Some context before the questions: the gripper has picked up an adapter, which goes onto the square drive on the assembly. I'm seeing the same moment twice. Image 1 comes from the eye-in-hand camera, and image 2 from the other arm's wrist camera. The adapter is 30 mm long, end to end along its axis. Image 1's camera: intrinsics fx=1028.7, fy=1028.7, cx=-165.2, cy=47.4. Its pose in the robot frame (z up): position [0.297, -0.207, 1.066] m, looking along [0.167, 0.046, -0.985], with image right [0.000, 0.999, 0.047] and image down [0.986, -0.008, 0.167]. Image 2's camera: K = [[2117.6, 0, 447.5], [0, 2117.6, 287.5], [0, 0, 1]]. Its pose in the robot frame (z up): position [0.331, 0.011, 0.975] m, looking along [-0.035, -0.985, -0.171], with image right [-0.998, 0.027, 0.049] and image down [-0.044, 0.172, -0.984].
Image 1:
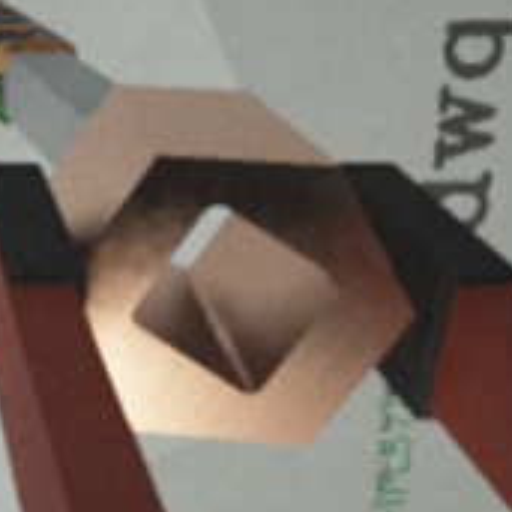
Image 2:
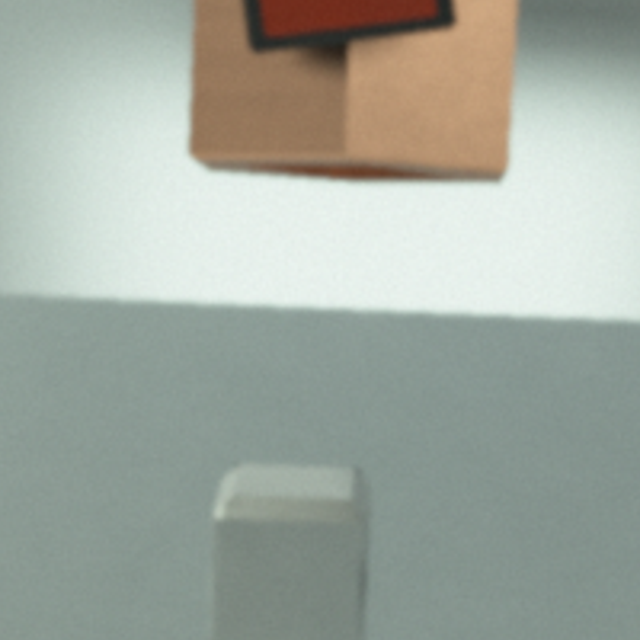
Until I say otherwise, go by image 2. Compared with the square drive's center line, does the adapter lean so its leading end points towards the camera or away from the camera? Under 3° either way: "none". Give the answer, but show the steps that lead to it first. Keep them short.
If it were straight, the adapter would be seen about 83° from end-on
It's seen about 94° from end-on
Its rear end leans 94 - 83 = 11° away from the camera, so its leading end points towards the camera
Answer: towards

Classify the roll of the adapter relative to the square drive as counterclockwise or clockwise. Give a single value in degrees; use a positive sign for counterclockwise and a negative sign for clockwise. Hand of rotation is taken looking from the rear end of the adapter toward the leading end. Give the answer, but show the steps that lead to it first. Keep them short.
Across its leading end, its midline runs from (214, 172) to (499, 172)
Matched to the square drive, that would run from (183, 164) to (518, 180)
So it's rolled about 31° clockwise
Answer: -31

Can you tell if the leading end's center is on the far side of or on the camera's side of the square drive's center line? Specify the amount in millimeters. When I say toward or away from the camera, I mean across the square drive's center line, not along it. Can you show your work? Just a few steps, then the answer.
Image 2: leading end at (351, 172), square drive at (294, 481)
Image 1: leading end at (171, 195), square drive at (130, 163)
Let g be the gap along the axis, d the offset away from image 2's camera, and s the offset to the right in image 2
s ≈ 3.6 mm
In image 2 it looks 25.5 mm out along the axis: 0.96 g + 0.26 d = 25.5
In image 1 it looks 5.8 mm out along the axis: 0.41 g - 0.68 d - 0.6 s = 5.8
Solving: g = 25.6 mm, d = 3.7 mm
Answer: far side, 3.7 mm
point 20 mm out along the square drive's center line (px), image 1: (184, 209)
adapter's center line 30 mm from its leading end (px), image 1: (232, 300)
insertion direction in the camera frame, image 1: [-0.05, -0.17, 0.98]
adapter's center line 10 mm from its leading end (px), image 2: (356, 51)
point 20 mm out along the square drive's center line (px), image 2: (303, 242)
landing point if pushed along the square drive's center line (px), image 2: (339, 470)
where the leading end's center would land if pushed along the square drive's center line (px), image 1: (104, 138)
